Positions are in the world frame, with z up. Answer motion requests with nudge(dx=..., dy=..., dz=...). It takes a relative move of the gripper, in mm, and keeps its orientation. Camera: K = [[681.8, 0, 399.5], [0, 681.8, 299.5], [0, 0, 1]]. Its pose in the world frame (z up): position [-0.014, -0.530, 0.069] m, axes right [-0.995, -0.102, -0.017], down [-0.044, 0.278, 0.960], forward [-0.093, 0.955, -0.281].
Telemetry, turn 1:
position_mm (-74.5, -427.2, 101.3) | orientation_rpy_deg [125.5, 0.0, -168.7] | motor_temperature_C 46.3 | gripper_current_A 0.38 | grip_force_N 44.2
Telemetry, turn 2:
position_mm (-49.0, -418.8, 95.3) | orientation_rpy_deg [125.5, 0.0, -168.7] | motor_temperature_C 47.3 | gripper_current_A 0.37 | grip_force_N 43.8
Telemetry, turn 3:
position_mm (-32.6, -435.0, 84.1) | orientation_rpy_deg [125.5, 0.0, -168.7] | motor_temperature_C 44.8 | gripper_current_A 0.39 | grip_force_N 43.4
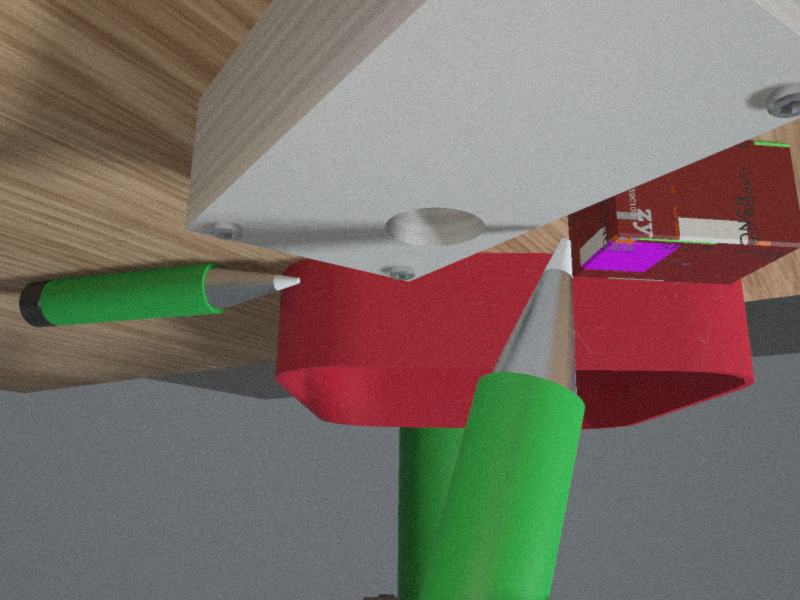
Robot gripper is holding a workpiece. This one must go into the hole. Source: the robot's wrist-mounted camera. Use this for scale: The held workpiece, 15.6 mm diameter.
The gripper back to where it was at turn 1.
nudge(dx=-41.9, dy=7.8, dz=17.2)

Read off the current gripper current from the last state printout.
0.39 A
